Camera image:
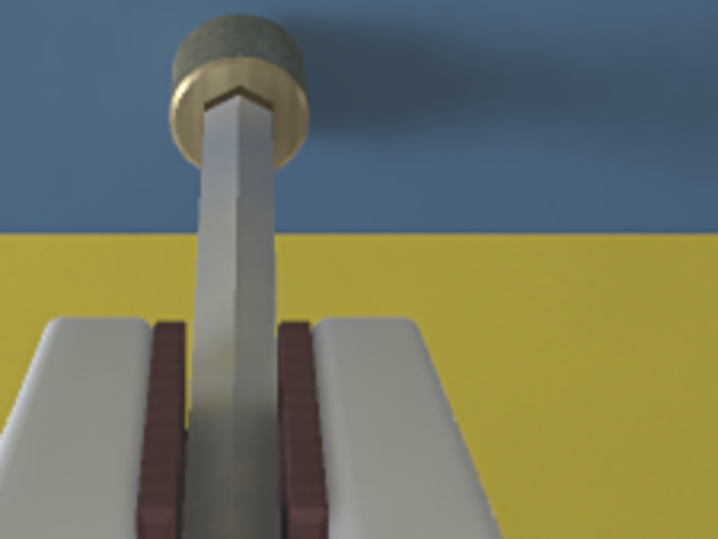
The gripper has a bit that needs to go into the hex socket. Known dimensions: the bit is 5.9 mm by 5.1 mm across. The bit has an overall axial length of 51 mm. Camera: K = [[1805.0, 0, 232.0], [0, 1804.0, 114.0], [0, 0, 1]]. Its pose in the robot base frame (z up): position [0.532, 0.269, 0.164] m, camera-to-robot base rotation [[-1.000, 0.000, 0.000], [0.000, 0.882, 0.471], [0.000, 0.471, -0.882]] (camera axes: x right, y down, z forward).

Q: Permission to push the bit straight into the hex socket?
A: Yes. It's lined up and straight, so guide it straight in.
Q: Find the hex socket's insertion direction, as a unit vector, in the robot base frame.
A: [0.00, 0.00, -1.00]
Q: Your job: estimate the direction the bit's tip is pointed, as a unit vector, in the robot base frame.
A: [-0.01, 0.00, -1.00]
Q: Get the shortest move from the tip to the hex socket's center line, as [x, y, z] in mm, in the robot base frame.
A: [-0.1, 0.1, 0.0]
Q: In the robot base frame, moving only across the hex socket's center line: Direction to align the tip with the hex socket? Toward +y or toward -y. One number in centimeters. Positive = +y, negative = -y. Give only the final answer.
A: 0.01
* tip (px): (238,127)
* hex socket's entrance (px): (239,121)
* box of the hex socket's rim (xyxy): [203, 87, 275, 155]
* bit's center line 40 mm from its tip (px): (233,464)
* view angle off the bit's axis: 28°
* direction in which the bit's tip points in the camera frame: [0.01, -0.47, 0.88]
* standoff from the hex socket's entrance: 0.12 cm
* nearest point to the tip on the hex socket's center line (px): (239,128)
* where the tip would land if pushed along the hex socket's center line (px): (238,119)
